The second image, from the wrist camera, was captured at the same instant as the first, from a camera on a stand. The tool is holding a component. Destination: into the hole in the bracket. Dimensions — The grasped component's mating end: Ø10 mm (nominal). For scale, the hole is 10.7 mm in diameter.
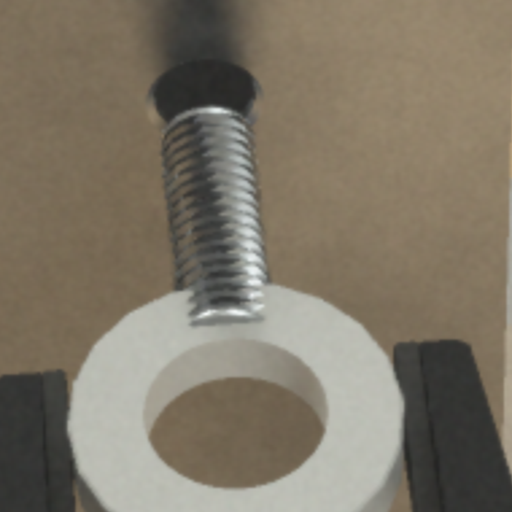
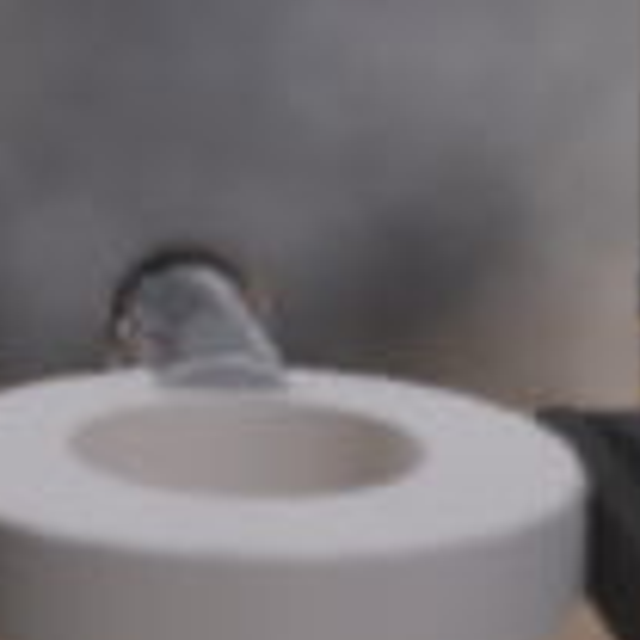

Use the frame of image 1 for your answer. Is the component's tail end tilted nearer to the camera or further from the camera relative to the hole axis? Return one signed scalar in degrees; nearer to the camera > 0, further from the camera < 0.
-4
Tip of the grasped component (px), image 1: (206, 136)
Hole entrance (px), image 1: (204, 102)
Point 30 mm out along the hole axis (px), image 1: (220, 317)
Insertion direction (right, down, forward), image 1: [-0.04, -0.63, 0.77]
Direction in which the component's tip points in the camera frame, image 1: [-0.07, -0.68, 0.73]
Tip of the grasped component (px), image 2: (187, 334)
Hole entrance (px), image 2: (184, 323)
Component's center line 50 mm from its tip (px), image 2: (275, 596)
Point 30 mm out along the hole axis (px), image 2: (212, 404)
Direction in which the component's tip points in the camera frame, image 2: [0.00, -0.12, 0.99]
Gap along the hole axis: 5.0 mm
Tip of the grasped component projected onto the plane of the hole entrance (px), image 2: (183, 323)
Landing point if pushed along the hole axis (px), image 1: (204, 102)
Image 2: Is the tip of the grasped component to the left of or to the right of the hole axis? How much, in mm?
Left, 0.1 mm
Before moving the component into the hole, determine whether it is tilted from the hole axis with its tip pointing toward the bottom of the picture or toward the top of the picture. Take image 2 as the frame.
Up
